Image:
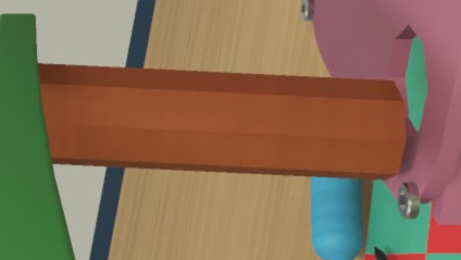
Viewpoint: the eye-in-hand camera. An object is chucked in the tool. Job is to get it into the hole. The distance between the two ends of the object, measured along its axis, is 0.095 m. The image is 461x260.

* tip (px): (389, 130)
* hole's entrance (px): (406, 82)
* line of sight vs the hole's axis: 71 deg
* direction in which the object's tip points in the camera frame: [1.00, 0.05, 0.00]
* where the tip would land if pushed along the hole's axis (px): (405, 131)
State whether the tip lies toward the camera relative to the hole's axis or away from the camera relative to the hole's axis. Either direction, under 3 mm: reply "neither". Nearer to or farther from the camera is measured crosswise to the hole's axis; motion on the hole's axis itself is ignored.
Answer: neither
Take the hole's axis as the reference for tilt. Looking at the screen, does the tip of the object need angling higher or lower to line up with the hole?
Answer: Higher
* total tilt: 2 deg
